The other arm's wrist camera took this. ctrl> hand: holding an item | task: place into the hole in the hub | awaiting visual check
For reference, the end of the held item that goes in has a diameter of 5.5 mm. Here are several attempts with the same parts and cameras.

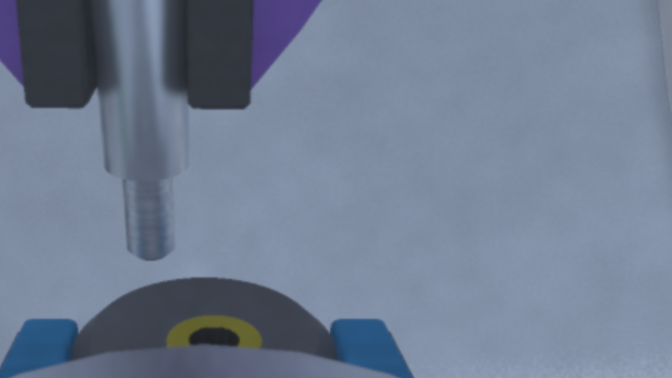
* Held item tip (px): (151, 252)

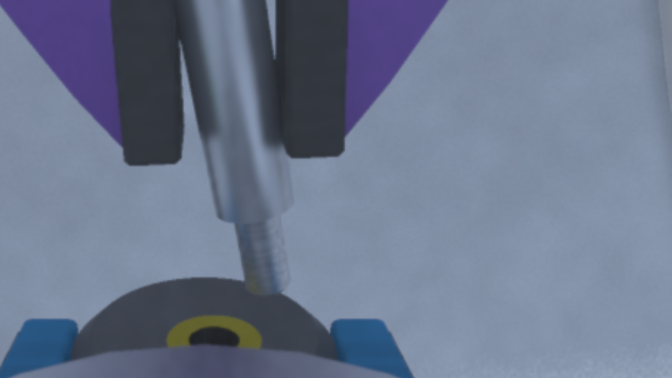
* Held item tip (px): (269, 288)

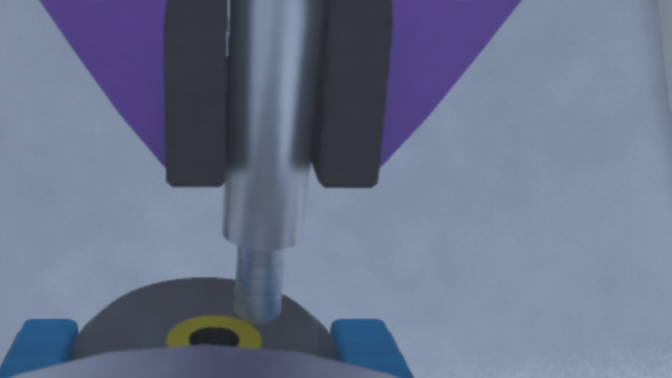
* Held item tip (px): (256, 315)

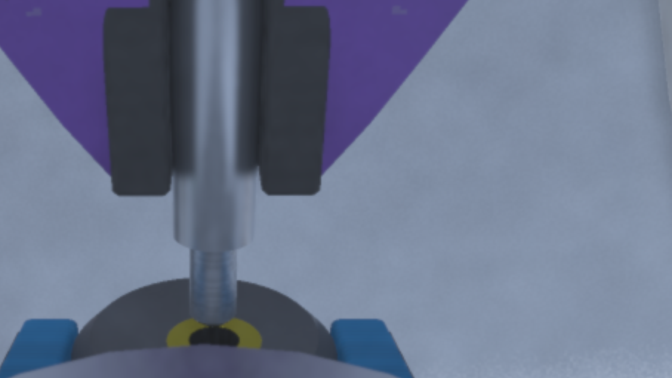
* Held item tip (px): (212, 318)

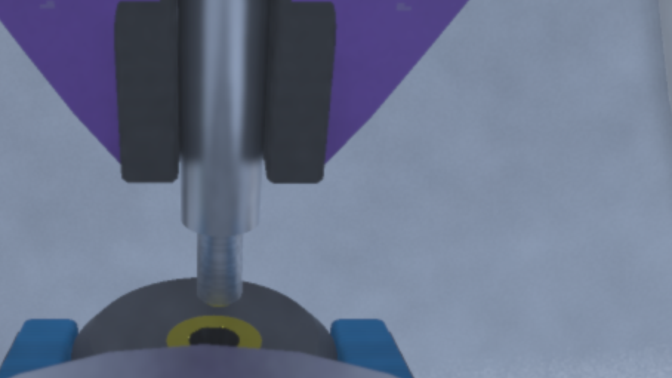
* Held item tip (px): (219, 298)

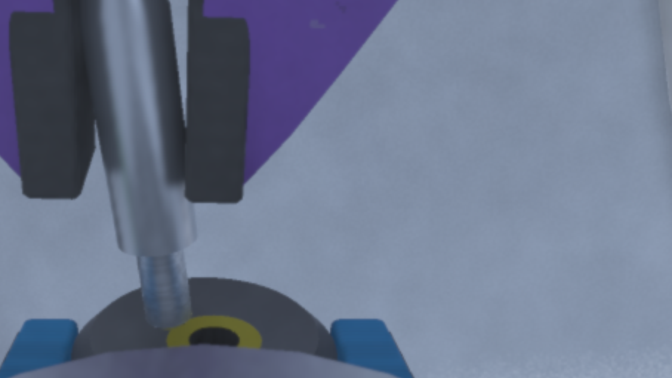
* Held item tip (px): (170, 321)

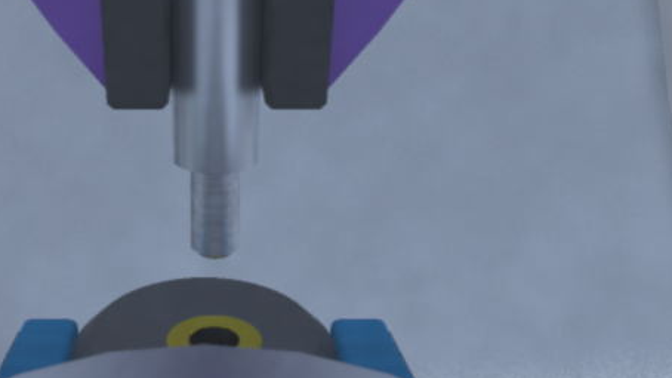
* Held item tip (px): (214, 251)

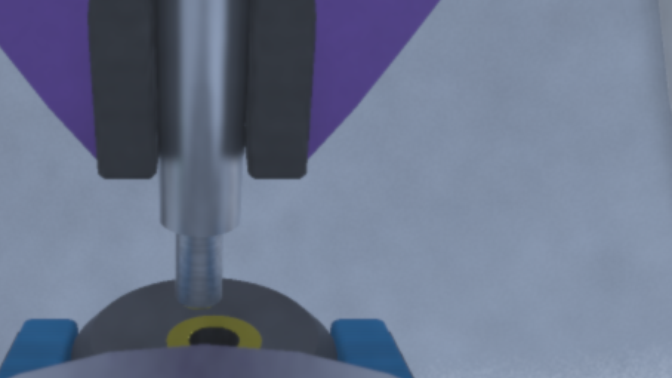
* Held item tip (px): (198, 301)
